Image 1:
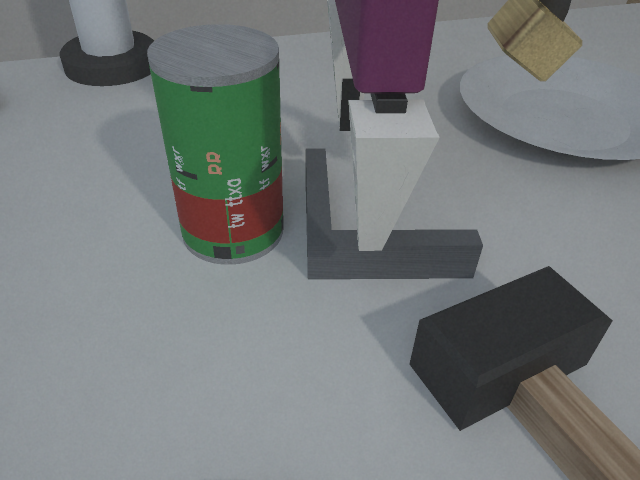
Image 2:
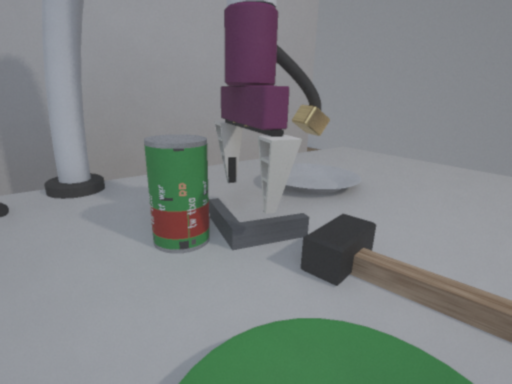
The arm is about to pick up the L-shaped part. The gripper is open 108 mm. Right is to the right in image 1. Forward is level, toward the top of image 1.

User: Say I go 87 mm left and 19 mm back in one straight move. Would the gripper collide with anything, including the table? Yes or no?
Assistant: Yes
